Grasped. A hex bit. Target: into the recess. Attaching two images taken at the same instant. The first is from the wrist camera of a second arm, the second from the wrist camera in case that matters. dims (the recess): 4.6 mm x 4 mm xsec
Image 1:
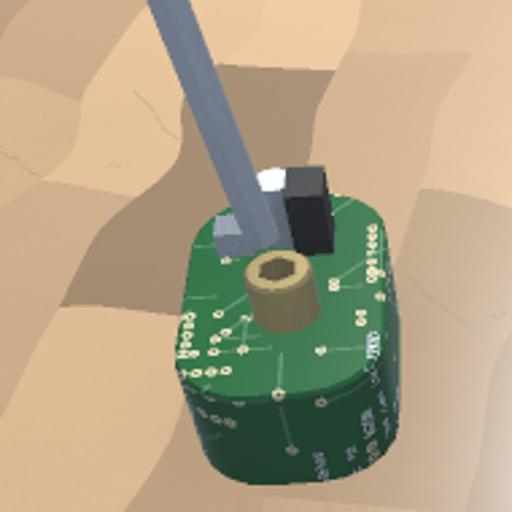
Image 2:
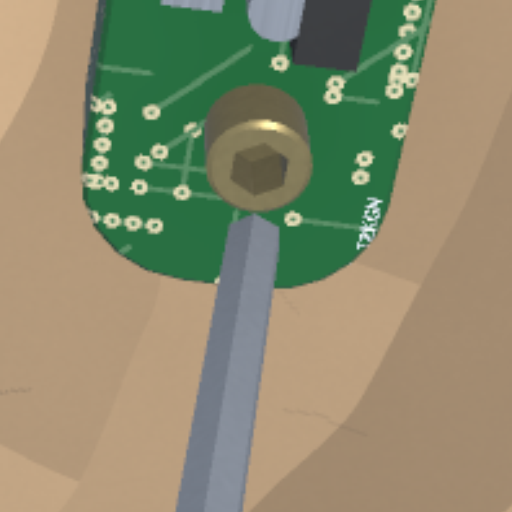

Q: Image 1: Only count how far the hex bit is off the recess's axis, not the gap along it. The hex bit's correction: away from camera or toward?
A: Away from the camera.
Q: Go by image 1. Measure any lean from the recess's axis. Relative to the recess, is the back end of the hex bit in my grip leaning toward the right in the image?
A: No
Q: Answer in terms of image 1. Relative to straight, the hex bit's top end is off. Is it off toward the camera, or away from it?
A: away
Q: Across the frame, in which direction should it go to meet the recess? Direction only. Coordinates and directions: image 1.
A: right
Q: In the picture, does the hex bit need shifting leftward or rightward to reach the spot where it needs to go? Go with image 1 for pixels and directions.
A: It needs shifting rightward.
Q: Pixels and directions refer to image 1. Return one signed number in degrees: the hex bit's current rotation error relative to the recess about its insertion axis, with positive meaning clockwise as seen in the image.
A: -9
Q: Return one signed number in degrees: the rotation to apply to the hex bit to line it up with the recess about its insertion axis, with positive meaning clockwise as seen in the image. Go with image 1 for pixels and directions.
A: 9
